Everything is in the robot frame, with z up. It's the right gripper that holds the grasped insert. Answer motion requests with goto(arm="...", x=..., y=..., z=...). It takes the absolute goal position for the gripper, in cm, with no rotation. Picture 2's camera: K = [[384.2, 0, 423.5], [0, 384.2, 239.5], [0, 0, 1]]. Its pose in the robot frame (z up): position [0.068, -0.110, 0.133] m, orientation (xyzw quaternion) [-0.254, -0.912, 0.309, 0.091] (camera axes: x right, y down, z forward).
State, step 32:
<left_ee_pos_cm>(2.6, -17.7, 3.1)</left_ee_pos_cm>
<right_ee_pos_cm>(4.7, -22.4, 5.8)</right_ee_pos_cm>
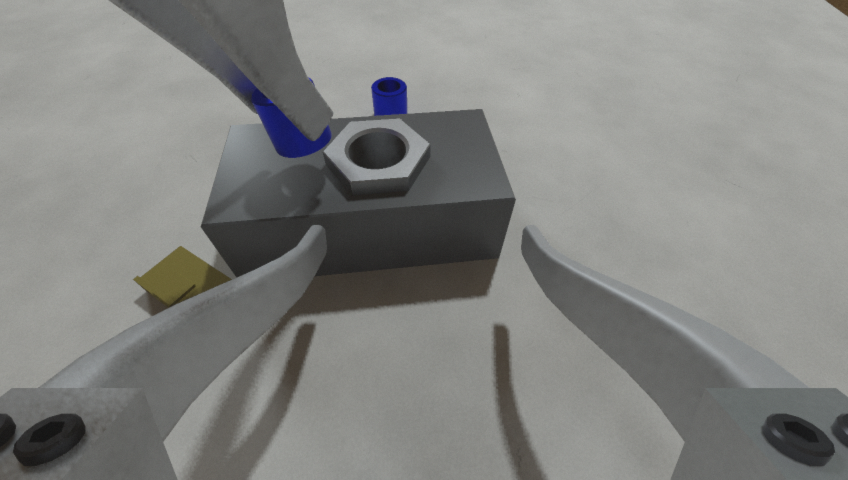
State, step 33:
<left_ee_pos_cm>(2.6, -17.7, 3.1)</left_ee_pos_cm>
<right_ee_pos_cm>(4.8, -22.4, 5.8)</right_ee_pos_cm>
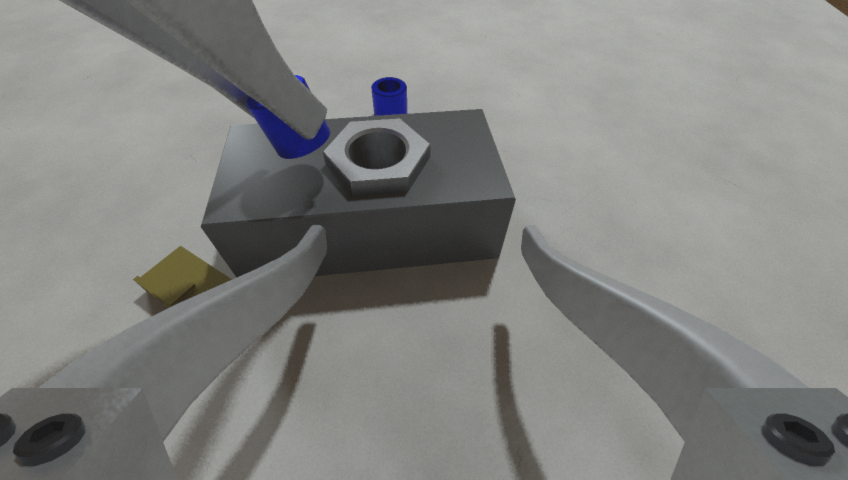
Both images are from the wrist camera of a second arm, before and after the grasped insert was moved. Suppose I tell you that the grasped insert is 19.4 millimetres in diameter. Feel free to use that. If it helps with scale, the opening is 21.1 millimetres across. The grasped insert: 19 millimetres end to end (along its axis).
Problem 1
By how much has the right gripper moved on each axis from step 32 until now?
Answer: (0.1, 0.0, 0.0)
